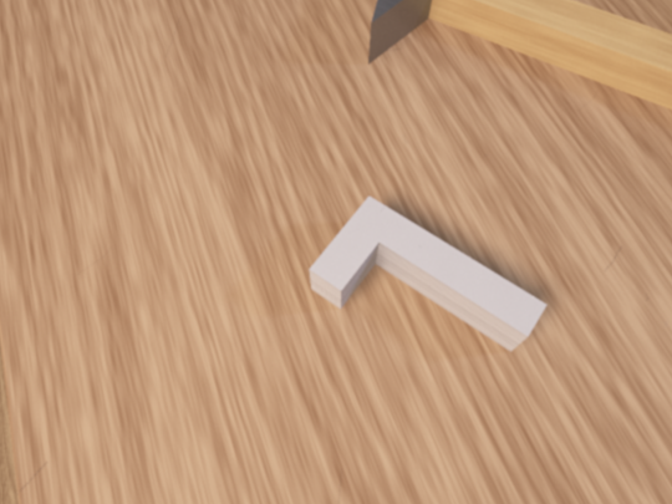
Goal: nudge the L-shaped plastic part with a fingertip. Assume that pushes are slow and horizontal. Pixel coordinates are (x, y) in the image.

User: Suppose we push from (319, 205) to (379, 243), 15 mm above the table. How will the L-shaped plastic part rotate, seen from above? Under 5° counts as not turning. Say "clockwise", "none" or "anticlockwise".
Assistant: none
